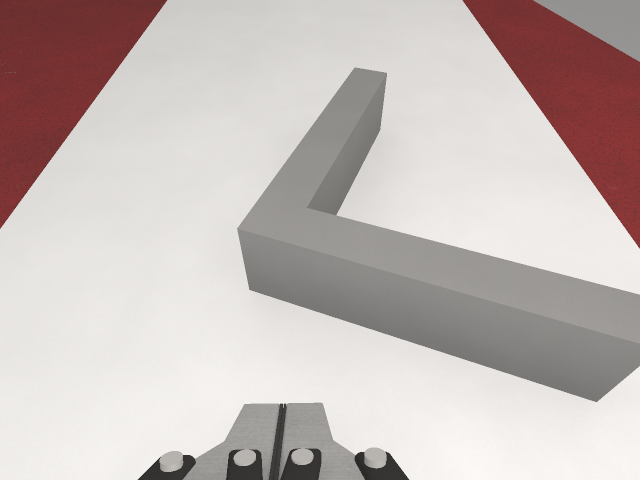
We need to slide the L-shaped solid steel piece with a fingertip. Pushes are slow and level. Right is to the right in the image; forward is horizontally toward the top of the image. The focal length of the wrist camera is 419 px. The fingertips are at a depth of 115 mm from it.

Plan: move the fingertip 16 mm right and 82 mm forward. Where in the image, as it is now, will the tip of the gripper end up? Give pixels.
[336, 226]

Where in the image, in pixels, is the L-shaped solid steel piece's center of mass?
[372, 216]

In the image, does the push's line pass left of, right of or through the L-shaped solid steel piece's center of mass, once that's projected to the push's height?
Left of it

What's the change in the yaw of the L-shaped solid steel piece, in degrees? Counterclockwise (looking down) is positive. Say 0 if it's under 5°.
-6
